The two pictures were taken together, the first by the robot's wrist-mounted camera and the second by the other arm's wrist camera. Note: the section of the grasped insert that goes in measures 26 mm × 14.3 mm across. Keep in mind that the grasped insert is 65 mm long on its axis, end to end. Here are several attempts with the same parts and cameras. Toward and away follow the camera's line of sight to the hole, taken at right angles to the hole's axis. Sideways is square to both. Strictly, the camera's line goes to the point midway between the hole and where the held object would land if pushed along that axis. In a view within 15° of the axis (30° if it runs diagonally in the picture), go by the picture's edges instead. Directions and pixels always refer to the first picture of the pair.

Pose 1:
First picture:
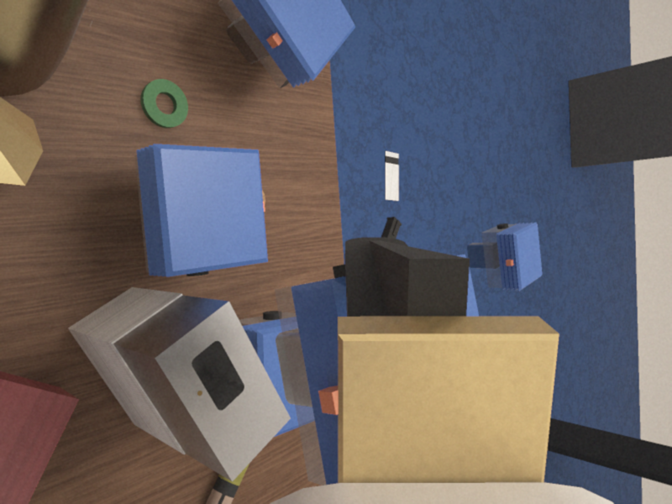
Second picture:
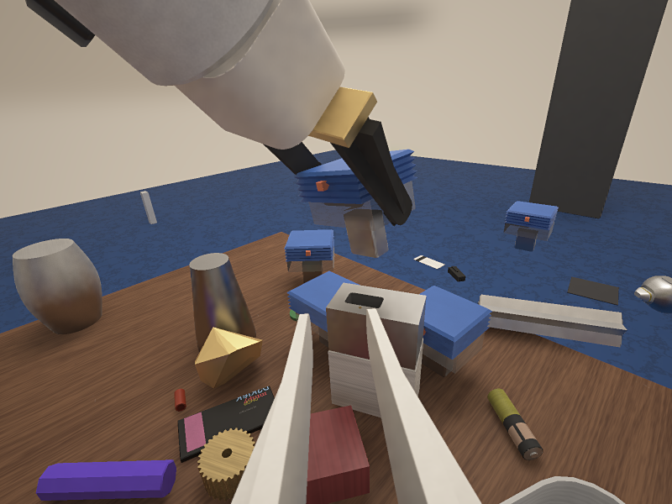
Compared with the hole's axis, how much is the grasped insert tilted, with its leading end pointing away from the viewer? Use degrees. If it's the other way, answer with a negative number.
8

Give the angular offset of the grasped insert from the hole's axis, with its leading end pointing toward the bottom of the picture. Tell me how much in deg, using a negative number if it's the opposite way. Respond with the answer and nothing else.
6

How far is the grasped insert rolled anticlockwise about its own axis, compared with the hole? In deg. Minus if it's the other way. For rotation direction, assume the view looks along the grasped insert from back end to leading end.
-25

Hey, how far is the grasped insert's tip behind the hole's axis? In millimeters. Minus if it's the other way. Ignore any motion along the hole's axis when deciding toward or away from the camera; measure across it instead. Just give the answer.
9

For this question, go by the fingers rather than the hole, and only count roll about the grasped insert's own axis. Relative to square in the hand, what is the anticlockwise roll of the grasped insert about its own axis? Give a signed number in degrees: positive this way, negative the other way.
-2

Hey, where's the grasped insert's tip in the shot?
(295, 364)

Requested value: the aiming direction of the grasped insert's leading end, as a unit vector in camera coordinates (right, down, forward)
[-0.64, 0.16, 0.75]

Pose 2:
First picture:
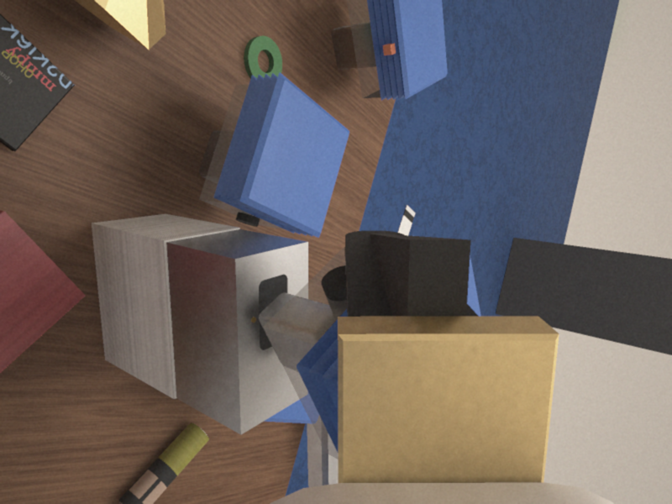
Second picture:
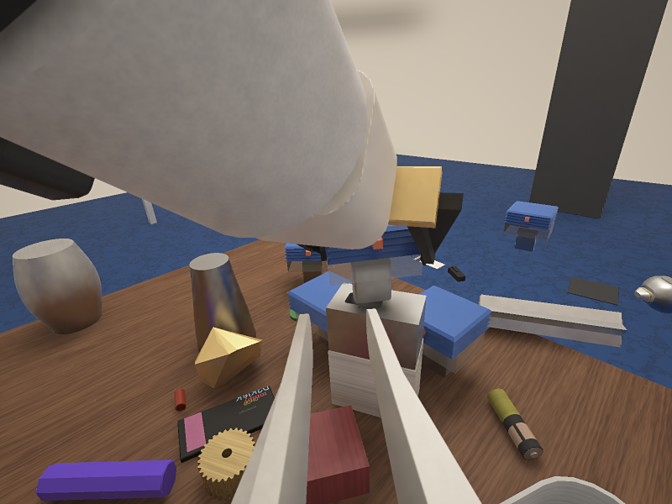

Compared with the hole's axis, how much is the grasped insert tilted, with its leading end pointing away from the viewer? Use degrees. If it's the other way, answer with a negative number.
3

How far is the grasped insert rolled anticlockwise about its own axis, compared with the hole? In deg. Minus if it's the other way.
26

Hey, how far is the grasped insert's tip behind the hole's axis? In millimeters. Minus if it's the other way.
3

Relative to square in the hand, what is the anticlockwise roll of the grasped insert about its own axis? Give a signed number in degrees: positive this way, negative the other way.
26

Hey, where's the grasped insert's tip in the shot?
(282, 329)

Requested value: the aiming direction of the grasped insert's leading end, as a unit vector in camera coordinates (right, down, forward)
[-0.76, -0.14, 0.64]

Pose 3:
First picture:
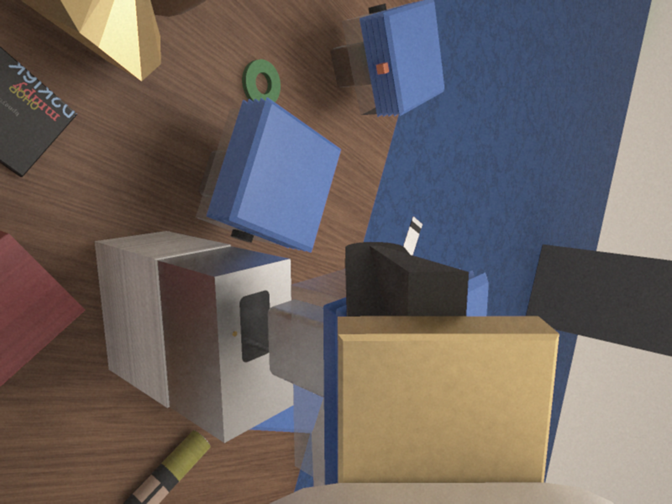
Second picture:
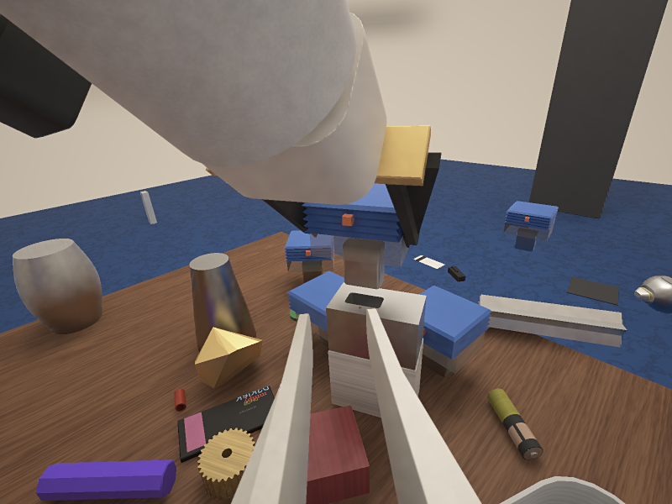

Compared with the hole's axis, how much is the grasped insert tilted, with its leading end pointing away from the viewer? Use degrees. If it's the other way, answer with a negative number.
0

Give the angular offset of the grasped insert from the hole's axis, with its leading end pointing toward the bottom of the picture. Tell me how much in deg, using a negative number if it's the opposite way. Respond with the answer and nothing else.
0

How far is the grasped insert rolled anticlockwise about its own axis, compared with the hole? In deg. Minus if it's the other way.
0

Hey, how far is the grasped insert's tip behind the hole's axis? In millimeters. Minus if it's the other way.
0

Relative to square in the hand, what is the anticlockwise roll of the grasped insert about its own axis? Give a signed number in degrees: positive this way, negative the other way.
0

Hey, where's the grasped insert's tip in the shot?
(282, 336)

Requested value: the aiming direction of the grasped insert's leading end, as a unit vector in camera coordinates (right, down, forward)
[-0.76, -0.14, 0.64]

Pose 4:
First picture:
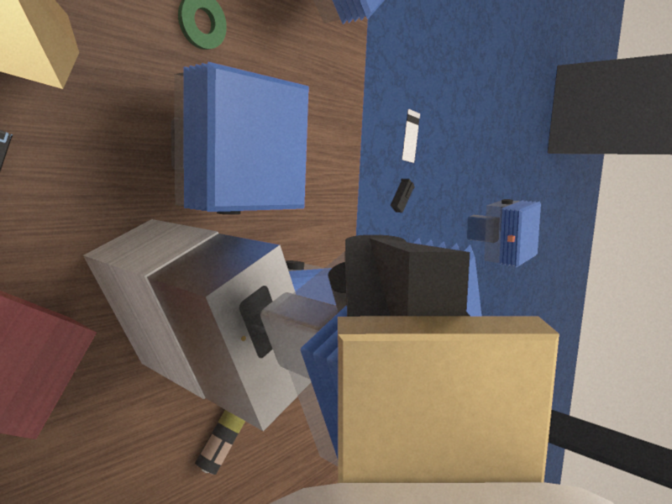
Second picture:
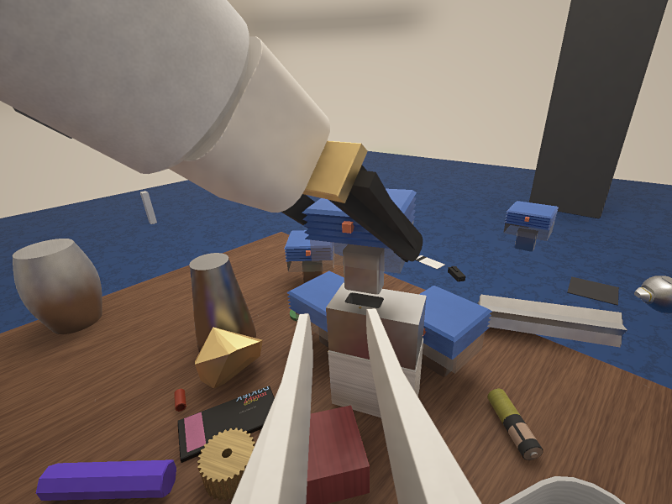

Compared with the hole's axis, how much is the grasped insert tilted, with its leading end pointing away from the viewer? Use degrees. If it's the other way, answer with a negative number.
0

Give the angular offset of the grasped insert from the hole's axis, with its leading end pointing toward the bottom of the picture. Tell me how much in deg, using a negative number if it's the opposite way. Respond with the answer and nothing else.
0

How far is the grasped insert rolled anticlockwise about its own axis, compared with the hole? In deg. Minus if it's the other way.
0

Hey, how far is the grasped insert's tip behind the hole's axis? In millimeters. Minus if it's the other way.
0

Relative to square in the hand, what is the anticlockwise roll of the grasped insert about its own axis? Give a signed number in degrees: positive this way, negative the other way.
20

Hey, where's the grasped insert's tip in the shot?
(282, 329)

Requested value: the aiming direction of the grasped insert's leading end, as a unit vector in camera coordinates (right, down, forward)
[-0.76, -0.14, 0.64]

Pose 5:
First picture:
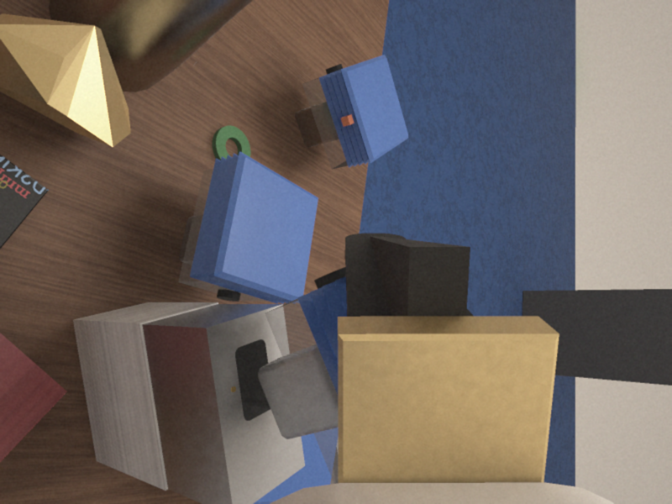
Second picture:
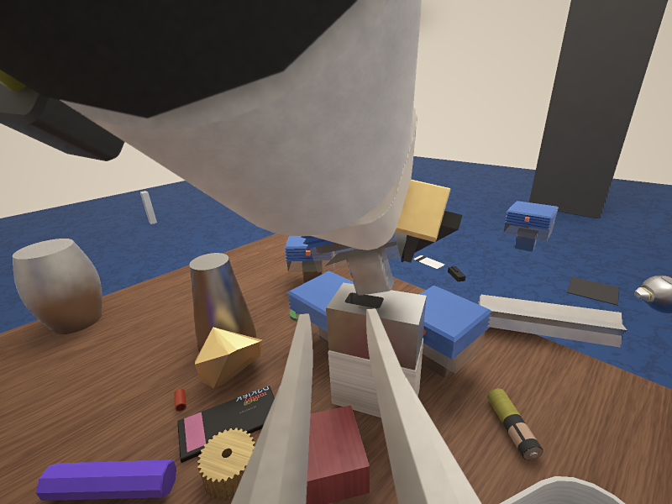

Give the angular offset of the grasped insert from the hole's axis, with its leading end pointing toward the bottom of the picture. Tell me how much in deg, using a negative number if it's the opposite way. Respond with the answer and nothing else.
19

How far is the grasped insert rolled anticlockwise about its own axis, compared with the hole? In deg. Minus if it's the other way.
2

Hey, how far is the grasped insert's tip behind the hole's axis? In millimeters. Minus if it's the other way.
7

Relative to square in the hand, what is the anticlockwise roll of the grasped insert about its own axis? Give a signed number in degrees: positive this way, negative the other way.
-3

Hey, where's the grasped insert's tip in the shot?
(281, 397)

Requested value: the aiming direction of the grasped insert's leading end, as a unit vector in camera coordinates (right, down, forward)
[-0.76, 0.37, 0.53]
